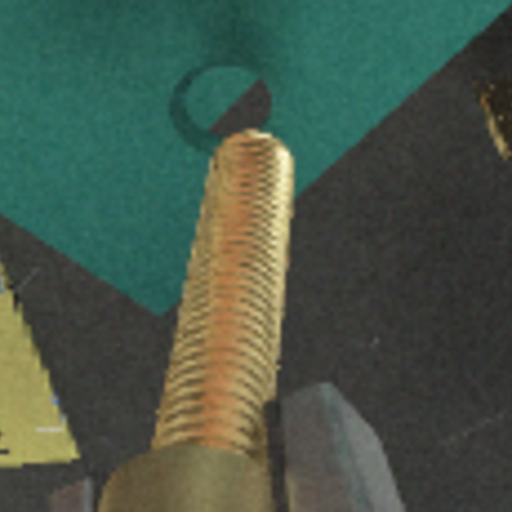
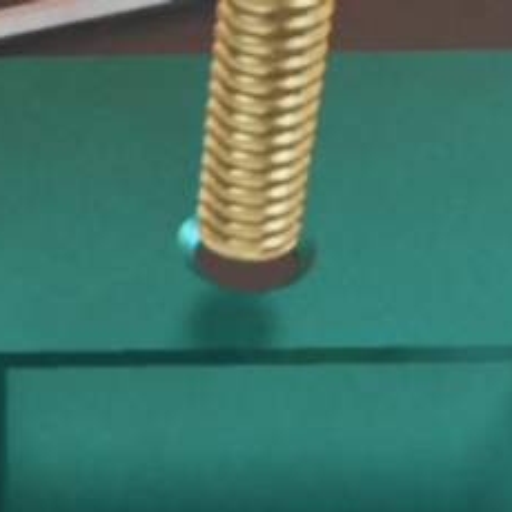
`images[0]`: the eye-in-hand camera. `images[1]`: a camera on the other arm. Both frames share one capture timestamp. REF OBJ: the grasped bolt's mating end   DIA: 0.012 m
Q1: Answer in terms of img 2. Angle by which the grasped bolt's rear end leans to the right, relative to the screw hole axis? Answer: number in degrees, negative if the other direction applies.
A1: -1.2
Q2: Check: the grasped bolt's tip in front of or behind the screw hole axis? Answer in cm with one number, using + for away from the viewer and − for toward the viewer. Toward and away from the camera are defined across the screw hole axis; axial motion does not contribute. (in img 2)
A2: -0.62
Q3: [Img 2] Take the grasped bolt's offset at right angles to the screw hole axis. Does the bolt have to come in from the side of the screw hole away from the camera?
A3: No
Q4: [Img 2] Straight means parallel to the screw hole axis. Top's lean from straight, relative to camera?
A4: 6.2° away from the camera.
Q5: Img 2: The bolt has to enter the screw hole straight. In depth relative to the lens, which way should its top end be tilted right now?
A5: Toward the lens
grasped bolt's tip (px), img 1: (252, 165)
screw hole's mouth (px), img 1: (227, 109)
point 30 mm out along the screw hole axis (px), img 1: (226, 235)
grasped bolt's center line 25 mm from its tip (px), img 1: (238, 265)
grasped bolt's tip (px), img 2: (246, 235)
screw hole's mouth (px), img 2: (246, 246)
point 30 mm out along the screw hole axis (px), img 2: (279, 29)
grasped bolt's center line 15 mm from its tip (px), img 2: (260, 118)
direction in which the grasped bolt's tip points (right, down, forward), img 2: [0.01, 0.71, 0.70]
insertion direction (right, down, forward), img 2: [0.02, 0.63, 0.78]
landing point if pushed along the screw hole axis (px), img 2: (239, 279)
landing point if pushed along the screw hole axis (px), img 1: (252, 139)
